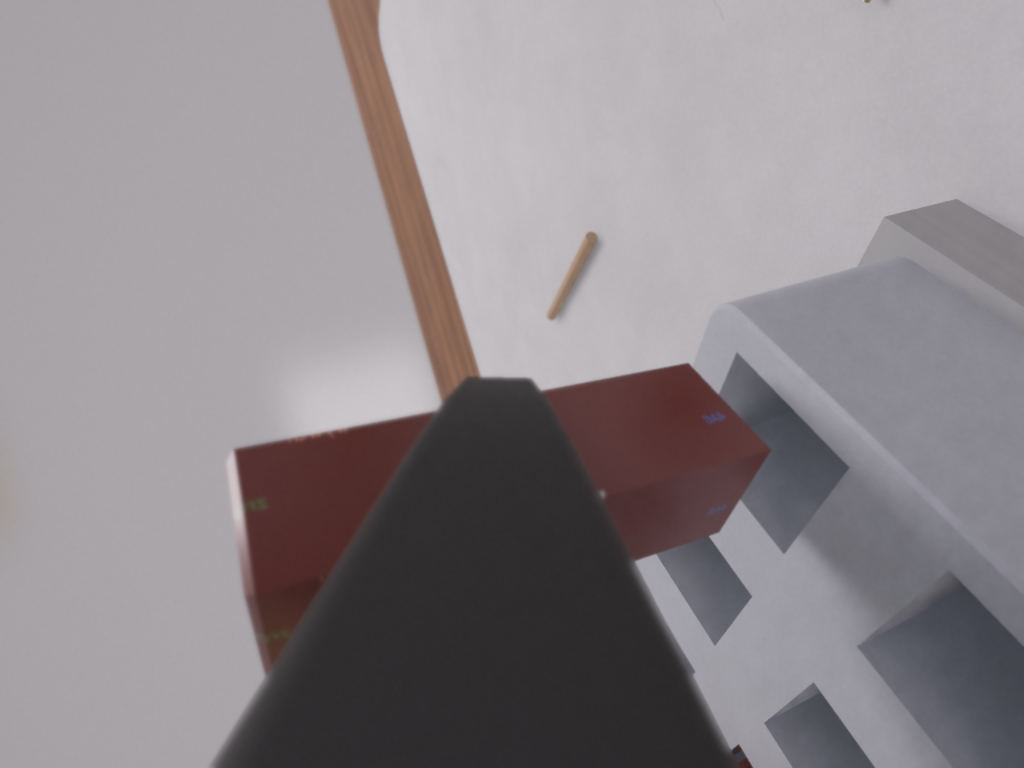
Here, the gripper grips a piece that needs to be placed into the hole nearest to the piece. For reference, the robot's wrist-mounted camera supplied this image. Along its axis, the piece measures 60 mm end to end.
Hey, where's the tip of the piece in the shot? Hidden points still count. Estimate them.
(708, 446)
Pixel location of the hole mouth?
(760, 454)
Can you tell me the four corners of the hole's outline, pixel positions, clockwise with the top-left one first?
(736, 351), (849, 467), (784, 554), (697, 445)
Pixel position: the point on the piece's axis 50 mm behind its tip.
(343, 542)
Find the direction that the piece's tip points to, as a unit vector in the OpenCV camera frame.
[0.90, -0.16, 0.40]
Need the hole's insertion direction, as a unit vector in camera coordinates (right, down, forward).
[0.92, -0.26, 0.30]
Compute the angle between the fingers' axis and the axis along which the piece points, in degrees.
66°
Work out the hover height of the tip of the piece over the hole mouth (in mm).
8 mm
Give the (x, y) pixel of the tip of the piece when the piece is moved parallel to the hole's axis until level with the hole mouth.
(756, 428)
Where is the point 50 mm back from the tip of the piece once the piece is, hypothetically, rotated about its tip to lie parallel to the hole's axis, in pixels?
(348, 575)
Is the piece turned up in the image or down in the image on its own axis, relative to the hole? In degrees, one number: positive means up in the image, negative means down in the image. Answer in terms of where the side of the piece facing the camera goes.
3
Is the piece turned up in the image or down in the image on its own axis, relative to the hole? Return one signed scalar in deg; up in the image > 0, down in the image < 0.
3
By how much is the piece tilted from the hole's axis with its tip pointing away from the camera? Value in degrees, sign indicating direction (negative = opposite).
7
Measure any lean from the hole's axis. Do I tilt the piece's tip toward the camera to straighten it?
Yes.
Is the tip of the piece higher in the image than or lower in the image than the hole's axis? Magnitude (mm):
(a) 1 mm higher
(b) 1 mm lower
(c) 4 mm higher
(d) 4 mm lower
c
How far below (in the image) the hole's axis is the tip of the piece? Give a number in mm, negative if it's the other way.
-4
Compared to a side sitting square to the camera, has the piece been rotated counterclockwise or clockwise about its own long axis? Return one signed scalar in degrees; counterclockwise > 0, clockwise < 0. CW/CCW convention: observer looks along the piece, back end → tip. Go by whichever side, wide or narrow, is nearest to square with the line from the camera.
34
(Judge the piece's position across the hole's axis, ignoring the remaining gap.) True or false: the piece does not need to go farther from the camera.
False
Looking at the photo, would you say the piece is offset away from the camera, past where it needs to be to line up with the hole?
No
